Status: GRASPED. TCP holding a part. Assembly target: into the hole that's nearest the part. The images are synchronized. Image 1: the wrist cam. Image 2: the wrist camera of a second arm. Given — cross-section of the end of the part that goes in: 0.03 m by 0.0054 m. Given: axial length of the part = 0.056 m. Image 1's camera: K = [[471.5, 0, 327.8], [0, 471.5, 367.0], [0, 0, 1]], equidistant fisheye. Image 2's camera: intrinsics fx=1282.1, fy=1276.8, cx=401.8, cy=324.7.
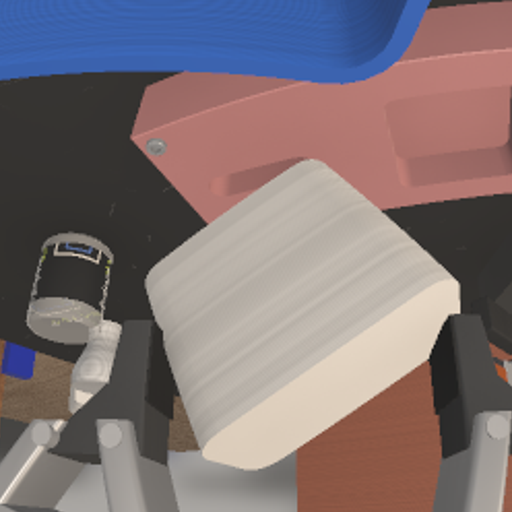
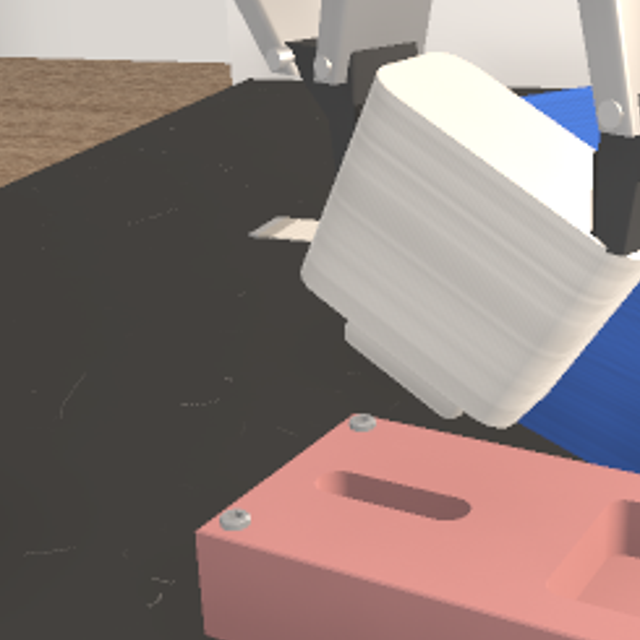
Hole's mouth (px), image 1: (260, 177)
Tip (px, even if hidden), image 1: (230, 217)
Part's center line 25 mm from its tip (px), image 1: (272, 280)
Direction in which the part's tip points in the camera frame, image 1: [-0.51, -0.77, 0.40]
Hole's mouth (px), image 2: (391, 494)
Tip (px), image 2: (400, 374)
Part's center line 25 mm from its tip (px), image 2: (455, 280)
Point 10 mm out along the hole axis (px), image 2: (389, 450)
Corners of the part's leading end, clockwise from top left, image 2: (341, 337), (354, 329), (459, 412), (448, 421)
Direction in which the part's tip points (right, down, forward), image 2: [-0.42, 0.74, 0.52]
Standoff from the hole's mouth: 21 mm
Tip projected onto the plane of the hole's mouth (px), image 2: (402, 469)
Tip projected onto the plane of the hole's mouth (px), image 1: (236, 157)

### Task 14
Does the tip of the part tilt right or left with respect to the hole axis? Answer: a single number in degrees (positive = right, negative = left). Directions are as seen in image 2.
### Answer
-26

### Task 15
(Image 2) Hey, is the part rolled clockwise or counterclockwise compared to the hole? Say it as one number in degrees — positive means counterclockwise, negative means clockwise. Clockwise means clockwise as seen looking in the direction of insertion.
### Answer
0

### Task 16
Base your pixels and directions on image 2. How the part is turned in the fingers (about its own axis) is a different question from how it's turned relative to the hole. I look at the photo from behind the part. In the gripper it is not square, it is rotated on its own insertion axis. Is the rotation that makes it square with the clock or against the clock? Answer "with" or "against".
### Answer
with

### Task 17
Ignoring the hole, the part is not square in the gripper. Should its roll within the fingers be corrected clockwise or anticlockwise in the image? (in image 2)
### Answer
Clockwise

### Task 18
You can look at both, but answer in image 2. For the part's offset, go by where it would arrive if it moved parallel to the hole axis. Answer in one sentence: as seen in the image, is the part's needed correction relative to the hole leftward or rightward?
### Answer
Its needed correction is leftward.

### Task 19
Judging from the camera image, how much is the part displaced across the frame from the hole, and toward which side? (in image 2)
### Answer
2 mm toward the right

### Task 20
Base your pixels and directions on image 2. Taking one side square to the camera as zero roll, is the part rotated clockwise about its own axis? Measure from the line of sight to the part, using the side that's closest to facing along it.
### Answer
Yes

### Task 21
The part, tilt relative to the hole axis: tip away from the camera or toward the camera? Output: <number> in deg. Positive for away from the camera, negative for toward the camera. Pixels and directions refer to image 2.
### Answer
15

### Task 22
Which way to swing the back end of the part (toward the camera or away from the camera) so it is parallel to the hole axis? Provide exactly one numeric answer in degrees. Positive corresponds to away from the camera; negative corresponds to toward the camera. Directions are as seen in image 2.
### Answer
15

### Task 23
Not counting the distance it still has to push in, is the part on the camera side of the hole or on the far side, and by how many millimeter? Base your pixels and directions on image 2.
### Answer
On the far side, 11 mm.

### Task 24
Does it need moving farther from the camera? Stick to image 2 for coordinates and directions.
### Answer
No.
